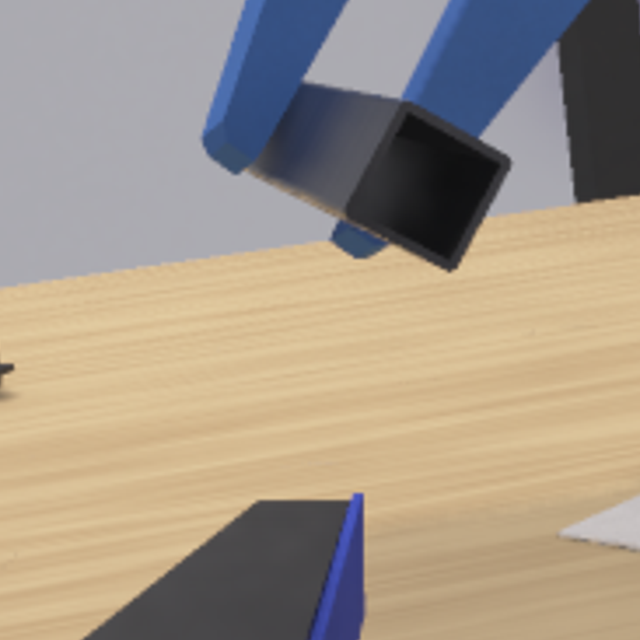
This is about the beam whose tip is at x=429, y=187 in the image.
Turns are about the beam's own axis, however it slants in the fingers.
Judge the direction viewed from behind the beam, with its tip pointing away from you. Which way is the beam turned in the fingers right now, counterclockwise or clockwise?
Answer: clockwise
